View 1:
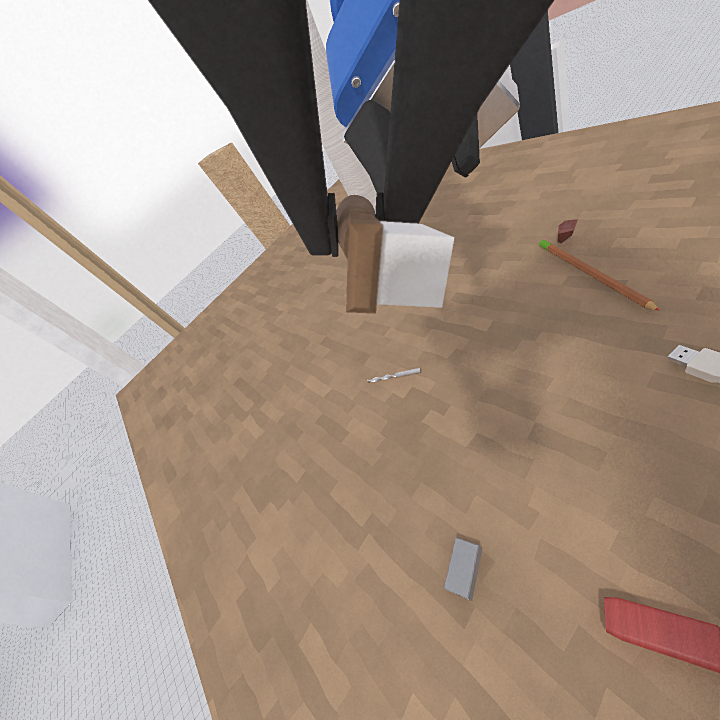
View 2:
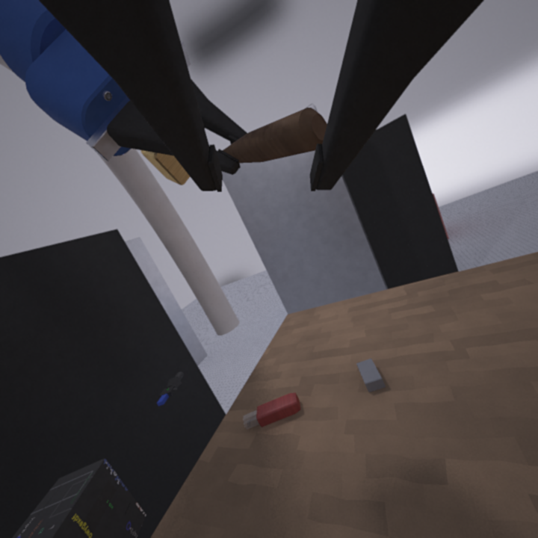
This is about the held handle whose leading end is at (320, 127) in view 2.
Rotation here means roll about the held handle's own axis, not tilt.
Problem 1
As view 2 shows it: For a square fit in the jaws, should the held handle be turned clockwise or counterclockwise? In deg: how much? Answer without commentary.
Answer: Clockwise, 4°
